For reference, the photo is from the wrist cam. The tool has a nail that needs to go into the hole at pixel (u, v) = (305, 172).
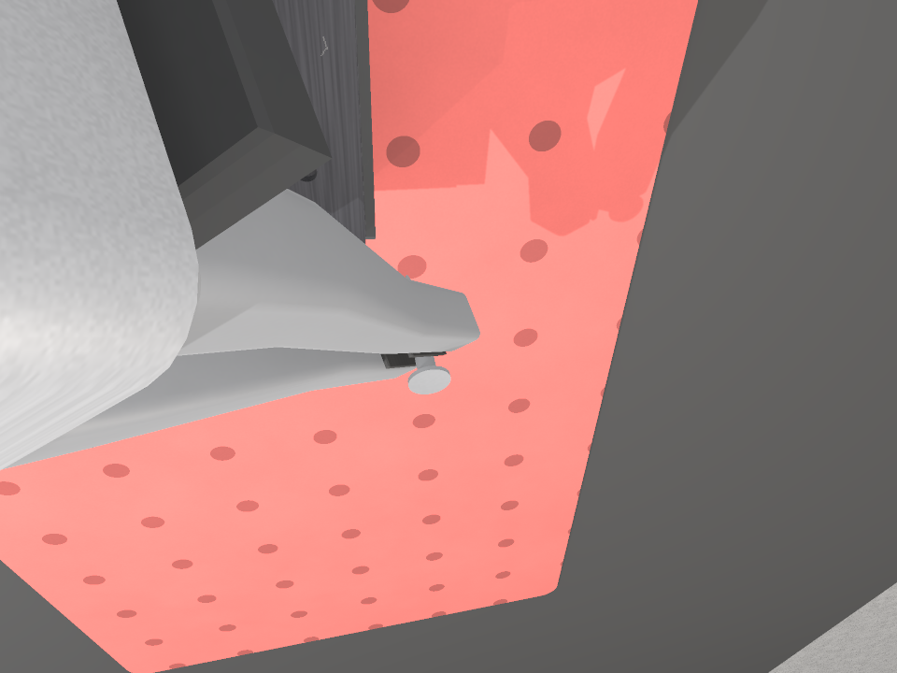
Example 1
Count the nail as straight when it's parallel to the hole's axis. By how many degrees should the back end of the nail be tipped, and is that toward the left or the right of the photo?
6°, toward the left.
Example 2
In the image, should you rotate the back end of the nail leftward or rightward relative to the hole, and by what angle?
Leftward, 6°
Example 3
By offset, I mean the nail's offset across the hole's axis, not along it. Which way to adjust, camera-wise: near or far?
Near.
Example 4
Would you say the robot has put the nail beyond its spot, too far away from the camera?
Yes
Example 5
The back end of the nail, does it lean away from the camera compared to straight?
Yes
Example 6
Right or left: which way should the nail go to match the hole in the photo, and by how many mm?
Left, 23 mm
